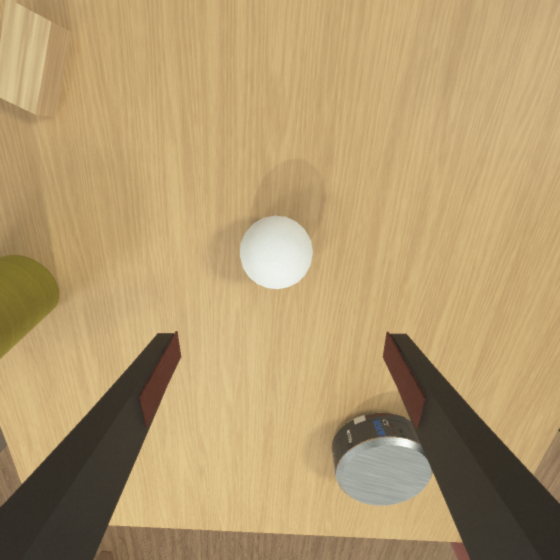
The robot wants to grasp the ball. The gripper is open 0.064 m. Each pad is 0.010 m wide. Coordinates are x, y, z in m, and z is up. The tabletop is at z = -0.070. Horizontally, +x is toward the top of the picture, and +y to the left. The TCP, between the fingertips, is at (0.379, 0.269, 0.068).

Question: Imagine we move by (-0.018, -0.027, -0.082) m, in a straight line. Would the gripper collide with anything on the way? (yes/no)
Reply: no

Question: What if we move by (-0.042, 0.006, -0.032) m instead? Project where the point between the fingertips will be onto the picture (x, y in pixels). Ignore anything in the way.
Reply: (268, 380)

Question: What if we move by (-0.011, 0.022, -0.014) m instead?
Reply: (223, 346)

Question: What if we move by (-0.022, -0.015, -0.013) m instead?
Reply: (320, 374)

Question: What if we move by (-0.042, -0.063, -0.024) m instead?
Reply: (426, 395)

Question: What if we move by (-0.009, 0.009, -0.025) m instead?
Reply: (259, 326)

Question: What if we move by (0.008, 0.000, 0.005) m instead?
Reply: (281, 330)

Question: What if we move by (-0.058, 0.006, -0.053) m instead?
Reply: (271, 377)

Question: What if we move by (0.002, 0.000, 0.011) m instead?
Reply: (281, 361)
